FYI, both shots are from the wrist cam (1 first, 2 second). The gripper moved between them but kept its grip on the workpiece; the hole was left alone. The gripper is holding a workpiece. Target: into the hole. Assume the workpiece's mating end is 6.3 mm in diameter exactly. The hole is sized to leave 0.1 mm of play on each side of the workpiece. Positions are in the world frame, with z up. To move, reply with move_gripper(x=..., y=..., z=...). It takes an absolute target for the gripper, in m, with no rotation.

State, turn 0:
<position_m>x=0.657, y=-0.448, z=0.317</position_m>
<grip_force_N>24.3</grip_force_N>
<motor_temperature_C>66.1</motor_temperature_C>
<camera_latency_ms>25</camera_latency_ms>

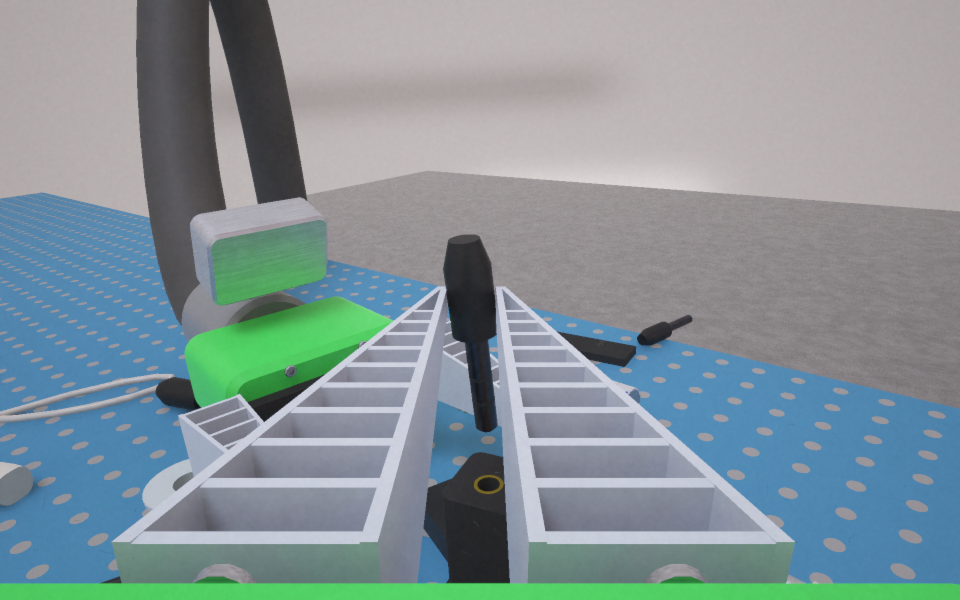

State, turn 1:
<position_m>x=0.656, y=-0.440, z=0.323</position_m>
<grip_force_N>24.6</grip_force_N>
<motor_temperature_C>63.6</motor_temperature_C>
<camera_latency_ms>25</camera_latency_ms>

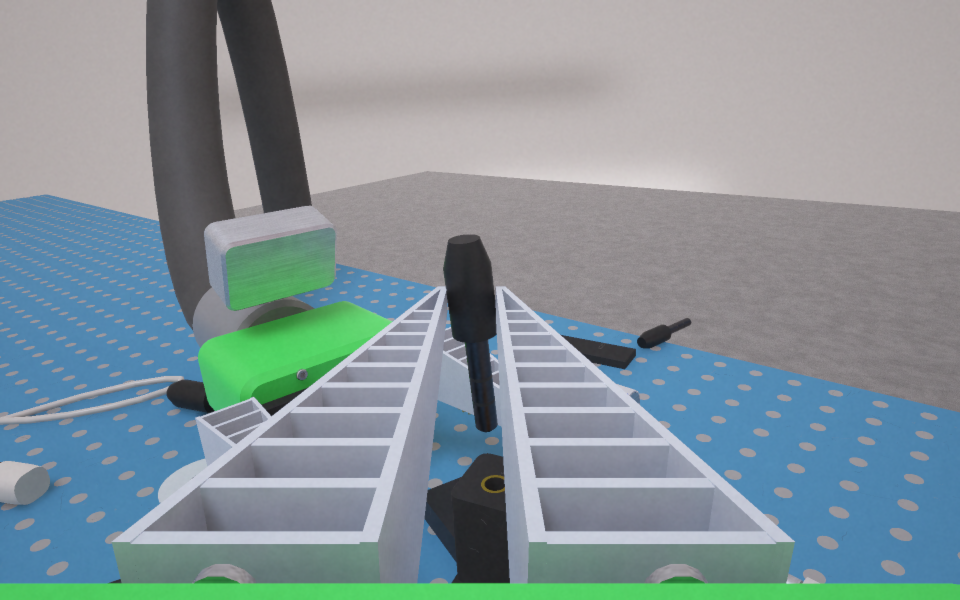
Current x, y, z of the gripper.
x=0.656, y=-0.440, z=0.323
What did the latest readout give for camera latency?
25 ms
